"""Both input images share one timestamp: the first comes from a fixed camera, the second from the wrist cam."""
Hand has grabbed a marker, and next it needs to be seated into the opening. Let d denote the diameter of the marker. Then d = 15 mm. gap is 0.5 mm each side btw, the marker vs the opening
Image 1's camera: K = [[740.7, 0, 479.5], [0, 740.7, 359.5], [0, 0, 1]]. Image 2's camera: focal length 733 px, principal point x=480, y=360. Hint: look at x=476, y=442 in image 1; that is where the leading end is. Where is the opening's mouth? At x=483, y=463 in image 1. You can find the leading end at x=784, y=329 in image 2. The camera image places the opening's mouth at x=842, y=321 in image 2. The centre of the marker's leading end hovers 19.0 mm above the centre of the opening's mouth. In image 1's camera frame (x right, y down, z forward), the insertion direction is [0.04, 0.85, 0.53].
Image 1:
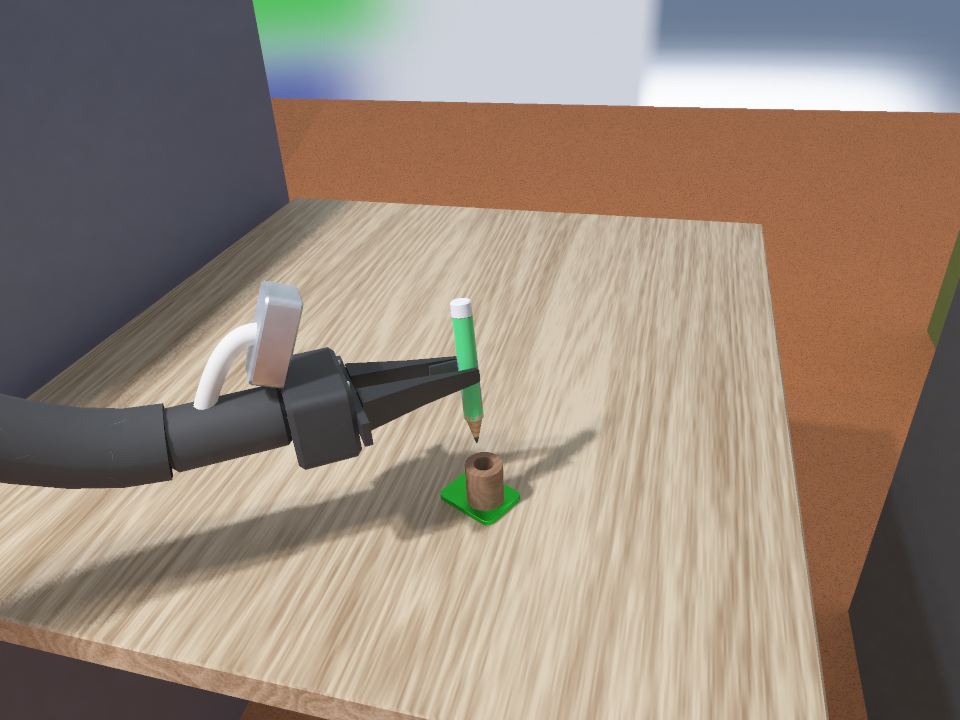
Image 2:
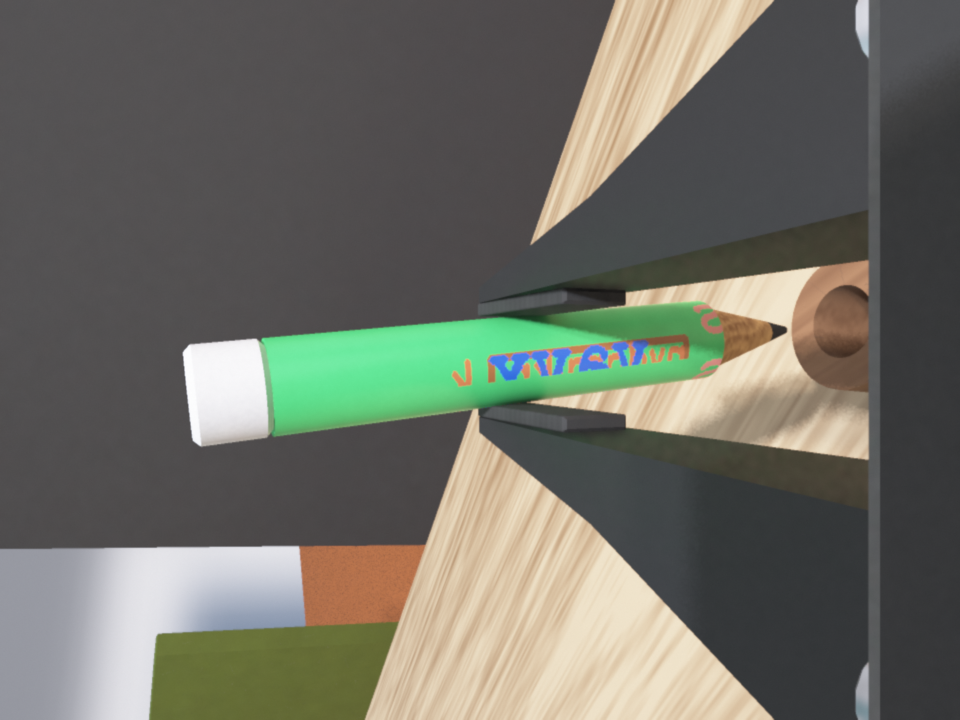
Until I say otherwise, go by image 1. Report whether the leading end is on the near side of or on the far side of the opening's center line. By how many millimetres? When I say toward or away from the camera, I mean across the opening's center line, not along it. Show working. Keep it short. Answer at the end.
Image 1: leading end at x=476, y=442, opening at x=483, y=463
Image 2: leading end at x=784, y=329, opening at x=842, y=321
Let g be the gap along the axis, d the offset away from image 1's camera, and s the offset to the right in image 1
s ≈ -4.4 mm
In image 1 it looks 16.3 mm out along the axis: 0.77 g + 0.64 d = 16.3
In image 2 it looks 3.3 mm across the axis (down is positive): 0.99 d - 0.16 s = 3.3
Solving: g = 19.0 mm, d = 2.6 mm
Answer: 2.6 mm to the far side
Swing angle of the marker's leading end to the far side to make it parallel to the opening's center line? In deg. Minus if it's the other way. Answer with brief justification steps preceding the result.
Leading end at x=476, y=442
50 mm back along its center line: x=469, y=382
If it were straight, that would be at x=473, y=388
The difference has a component of 6.7 px to the far side
At about 0.77 px/mm, that's 6.7 / 0.77 = 8.7 mm
Its tail end leans asin(8.7 / 50) = 10° that way, so its leading end points to the near side
Answer: +10
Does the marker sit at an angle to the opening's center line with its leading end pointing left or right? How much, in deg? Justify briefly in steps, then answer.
Leading end at x=476, y=442
50 mm back along its center line: x=469, y=382
If it were straight, that would be at x=473, y=388
The difference has a component of 3.8 px left
At about 1.37 px/mm, that's 3.8 / 1.37 = 2.8 mm
Its tail end leans asin(2.8 / 50) = 3° that way, so its leading end points right
Answer: 3 degrees right
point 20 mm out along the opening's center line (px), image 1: x=482, y=443
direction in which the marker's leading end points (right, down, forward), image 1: [0.10, 0.92, 0.37]
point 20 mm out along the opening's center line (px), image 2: x=770, y=311
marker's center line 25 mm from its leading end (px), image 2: x=683, y=341
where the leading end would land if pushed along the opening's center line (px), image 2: x=854, y=338
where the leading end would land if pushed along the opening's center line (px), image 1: x=478, y=461
